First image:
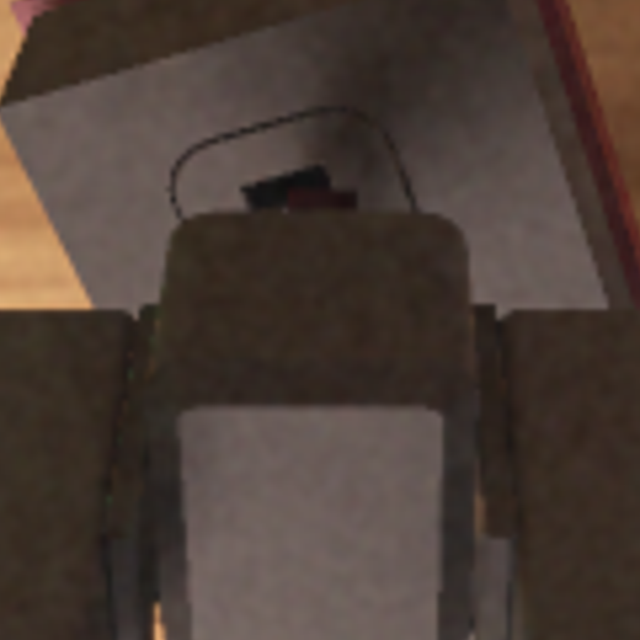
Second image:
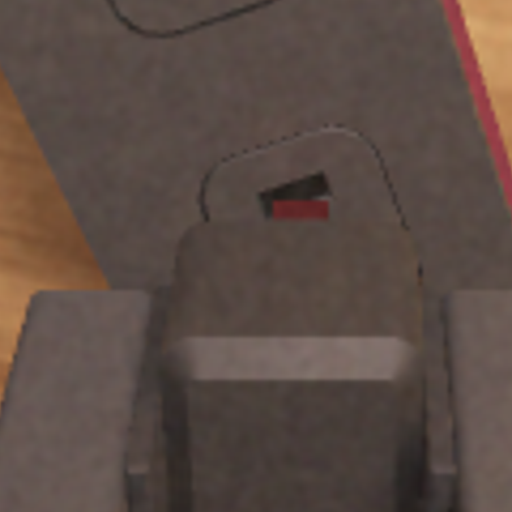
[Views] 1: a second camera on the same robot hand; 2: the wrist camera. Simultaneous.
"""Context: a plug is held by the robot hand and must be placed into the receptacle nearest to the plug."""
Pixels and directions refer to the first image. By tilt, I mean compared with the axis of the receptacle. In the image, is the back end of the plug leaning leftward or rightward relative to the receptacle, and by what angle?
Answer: Rightward, 3°

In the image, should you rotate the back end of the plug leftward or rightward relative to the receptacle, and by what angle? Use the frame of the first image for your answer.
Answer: Leftward, 3°

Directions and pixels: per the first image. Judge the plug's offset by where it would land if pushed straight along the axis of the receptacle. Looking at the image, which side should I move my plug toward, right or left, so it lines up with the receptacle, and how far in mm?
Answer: Left, 1.3 mm

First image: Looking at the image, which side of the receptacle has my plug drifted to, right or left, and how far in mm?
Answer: Right, 1.3 mm

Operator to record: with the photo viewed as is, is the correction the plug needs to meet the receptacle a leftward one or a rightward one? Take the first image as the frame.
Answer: Leftward

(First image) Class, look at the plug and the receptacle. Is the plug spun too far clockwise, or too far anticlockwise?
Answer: clockwise

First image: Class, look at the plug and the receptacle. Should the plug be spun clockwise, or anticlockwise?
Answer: anticlockwise

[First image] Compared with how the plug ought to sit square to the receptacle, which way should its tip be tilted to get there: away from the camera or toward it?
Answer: Toward it

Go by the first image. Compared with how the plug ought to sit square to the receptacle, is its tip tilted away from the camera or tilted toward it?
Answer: Away from the camera

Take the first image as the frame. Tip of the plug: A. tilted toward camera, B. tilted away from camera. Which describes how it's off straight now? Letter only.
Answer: B
